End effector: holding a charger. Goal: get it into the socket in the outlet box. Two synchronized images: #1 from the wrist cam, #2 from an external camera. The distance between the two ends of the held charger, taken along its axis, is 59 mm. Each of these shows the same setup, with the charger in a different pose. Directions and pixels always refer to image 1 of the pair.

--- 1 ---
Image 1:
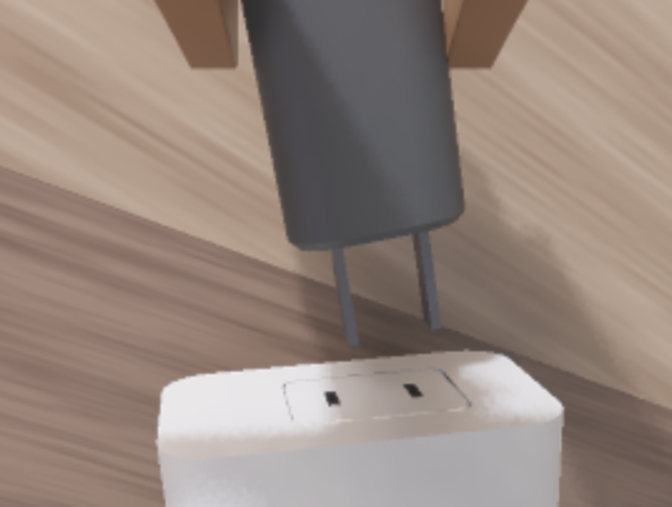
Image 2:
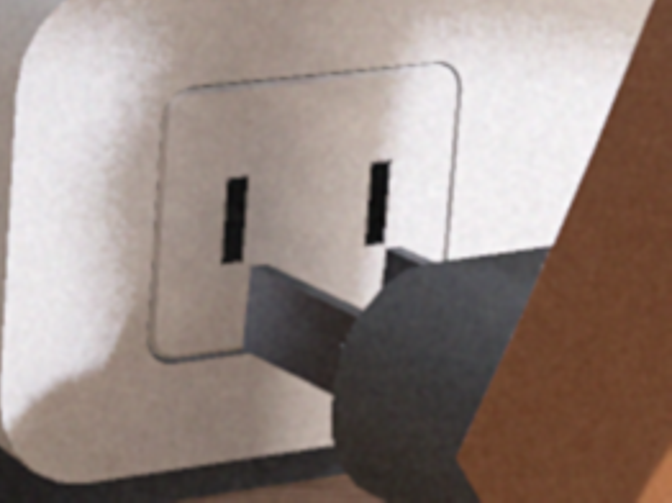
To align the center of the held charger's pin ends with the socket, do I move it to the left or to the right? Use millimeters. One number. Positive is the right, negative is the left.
-3.4
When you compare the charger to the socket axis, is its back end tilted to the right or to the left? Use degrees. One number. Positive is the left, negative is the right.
7
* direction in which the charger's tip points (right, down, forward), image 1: [0.17, 0.90, 0.41]
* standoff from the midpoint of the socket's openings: 8.2 mm

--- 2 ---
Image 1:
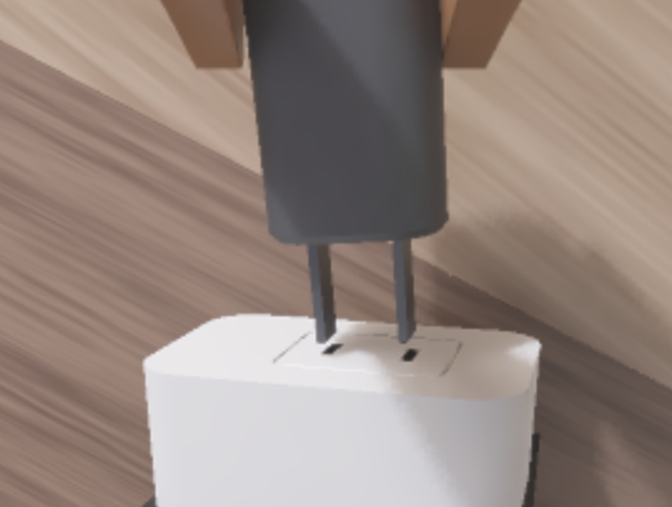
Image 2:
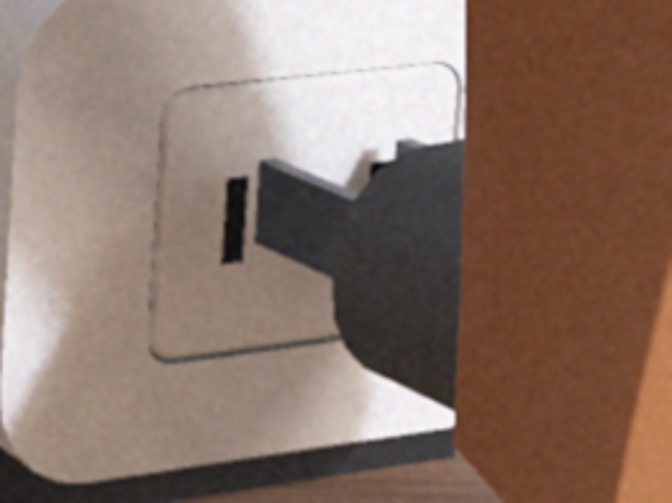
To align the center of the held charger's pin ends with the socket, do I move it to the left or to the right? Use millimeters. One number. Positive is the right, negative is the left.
0.6
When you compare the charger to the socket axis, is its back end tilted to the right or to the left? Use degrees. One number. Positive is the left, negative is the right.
5
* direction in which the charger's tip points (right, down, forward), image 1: [0.09, 0.92, 0.39]
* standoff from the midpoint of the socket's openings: 2.8 mm

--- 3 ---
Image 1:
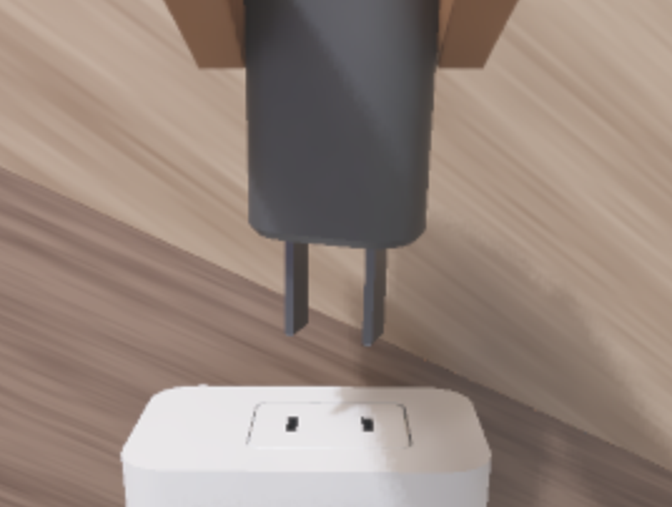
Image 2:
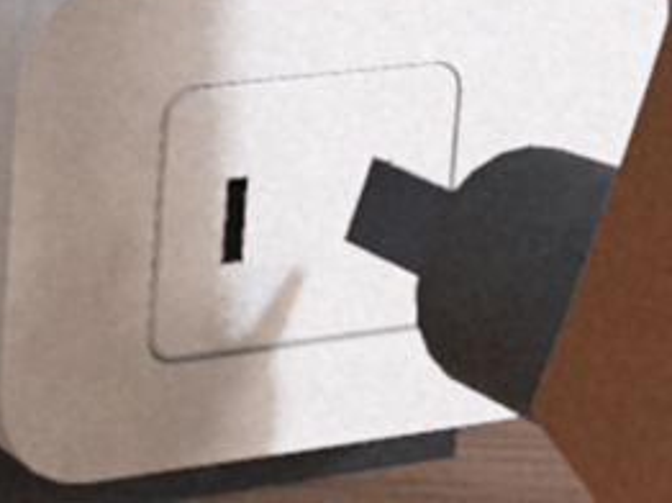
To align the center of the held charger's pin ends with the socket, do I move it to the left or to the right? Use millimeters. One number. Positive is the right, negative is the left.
-0.6
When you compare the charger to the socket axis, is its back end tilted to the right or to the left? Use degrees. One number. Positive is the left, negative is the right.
-1
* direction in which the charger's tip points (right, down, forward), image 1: [-0.02, 0.89, 0.45]
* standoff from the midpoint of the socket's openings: 16.6 mm
